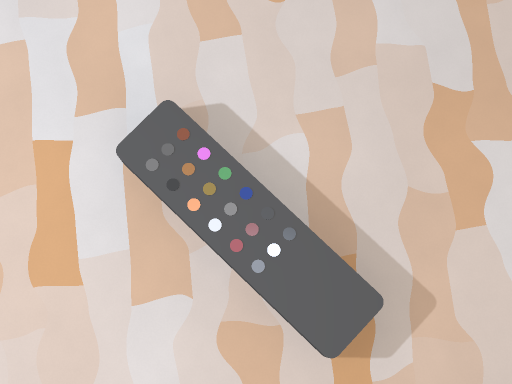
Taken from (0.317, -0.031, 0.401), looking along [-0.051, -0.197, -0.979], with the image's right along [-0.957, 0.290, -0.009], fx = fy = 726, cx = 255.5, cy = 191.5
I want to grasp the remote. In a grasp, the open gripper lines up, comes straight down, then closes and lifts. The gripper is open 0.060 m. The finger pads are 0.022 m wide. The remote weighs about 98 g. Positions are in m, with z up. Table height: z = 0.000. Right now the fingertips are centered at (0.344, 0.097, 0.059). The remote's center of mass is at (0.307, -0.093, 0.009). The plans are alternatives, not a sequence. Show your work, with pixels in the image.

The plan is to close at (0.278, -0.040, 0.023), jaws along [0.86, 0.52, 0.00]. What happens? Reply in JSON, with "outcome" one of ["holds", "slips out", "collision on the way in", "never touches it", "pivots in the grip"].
Open fingertips: (290, 347) and (366, 260)
Their height above the table: 0.023 m
Way in: clear.
Between the pads: nothing. They close 0.005 m short of it.
Answer: {"outcome": "never touches it"}

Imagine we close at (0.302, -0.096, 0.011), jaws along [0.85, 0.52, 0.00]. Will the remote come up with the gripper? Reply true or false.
Open fingertips: (216, 258) and (290, 177)
Their height above the table: 0.011 m
Way in: clear.
The fingers overlap it by 0.006 m from their tips.
Width at the pads: 0.042 m
Once gripped, the pads press on it head-on.
Weight: about 98 g
Center of mass: (247, 226), 0.000 m horizontally from the middle of where it's gripped
The pads can hold that.
Answer: true

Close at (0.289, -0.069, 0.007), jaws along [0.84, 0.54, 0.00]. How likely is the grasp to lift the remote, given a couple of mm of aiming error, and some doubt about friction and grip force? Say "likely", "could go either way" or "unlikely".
Open fingertips: (254, 301) and (325, 217)
Their height above the table: 0.007 m
Way in: clear.
The fingers overlap it by 0.010 m from their tips.
Width at the pads: 0.043 m
Once gripped, the pads press on it head-on.
Weight: about 98 g
Center of mass: (247, 226), 0.028 m horizontally from the middle of where it's gripped
The pads can hold that.
Answer: likely

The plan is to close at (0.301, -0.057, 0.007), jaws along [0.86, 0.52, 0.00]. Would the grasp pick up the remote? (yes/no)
Open fingertips: (239, 328) and (313, 245)
Their height above the table: 0.007 m
Way in: a finger hits the remote at (330, 256).
Answer: no
